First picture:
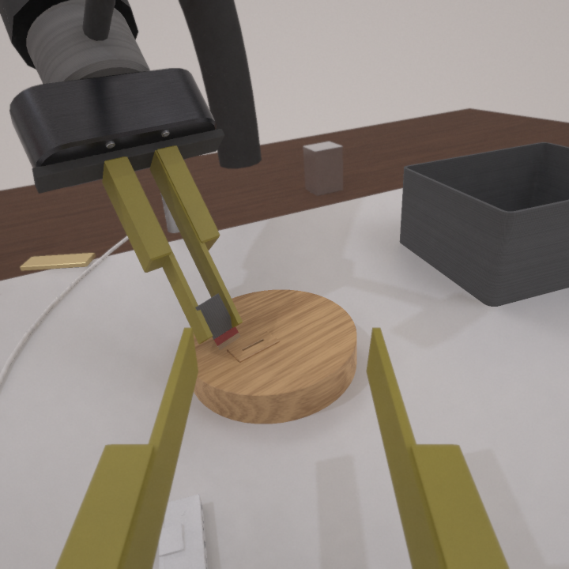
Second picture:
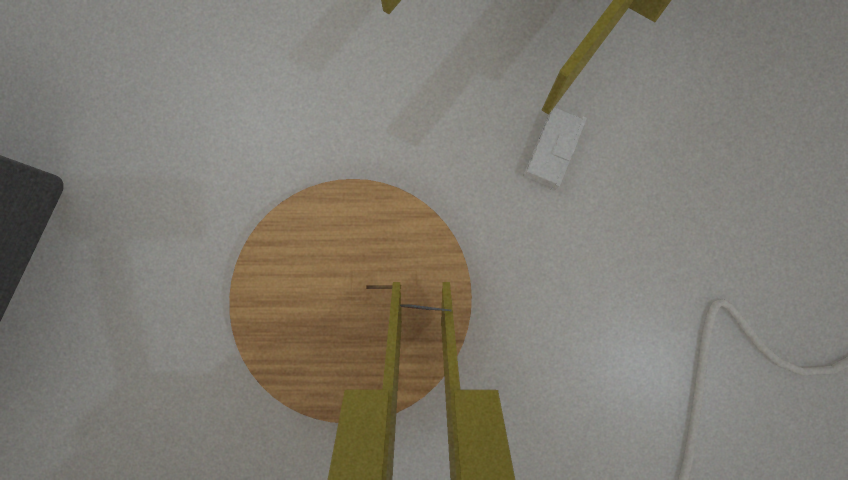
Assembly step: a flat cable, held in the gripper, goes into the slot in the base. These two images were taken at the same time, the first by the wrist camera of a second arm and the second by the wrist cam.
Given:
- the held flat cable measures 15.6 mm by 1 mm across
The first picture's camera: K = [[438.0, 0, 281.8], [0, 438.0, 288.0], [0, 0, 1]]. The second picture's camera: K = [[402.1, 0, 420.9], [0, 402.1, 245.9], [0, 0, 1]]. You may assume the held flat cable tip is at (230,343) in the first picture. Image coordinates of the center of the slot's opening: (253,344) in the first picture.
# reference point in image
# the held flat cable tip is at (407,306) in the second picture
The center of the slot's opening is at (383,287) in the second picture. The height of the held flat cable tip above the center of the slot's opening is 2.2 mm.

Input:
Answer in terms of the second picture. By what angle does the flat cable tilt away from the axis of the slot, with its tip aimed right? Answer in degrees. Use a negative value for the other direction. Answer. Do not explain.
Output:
-15
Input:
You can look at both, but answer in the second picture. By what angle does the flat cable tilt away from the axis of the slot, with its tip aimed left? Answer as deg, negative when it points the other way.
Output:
15
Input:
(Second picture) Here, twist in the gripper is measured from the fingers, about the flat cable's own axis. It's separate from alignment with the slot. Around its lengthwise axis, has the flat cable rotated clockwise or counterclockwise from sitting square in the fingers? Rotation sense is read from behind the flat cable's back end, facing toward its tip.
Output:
Clockwise
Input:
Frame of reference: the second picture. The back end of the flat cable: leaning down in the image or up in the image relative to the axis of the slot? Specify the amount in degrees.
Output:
Up, 1 degree
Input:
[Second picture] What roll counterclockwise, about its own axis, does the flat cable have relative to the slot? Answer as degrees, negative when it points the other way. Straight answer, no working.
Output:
-7
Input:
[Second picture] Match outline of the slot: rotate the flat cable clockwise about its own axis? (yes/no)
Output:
No
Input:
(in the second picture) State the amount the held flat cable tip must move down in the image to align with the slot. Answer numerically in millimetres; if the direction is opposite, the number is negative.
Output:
-9.0
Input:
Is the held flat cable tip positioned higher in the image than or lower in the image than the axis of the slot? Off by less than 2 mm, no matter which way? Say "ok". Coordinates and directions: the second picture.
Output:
Lower
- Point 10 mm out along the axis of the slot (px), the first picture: (251,331)
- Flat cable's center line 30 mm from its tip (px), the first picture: (212,309)
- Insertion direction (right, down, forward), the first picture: [0.08, 0.86, 0.50]
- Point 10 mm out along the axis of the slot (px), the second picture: (381,286)
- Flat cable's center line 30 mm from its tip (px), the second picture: (426,307)
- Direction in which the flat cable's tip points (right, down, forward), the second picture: [-0.26, 0.13, 0.96]
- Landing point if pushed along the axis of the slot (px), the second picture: (408,306)
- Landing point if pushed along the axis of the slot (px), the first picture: (230,345)
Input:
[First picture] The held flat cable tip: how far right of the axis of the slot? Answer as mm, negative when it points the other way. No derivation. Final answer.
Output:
-14.2
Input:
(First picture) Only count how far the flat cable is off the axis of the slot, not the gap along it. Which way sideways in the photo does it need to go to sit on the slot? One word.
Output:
right
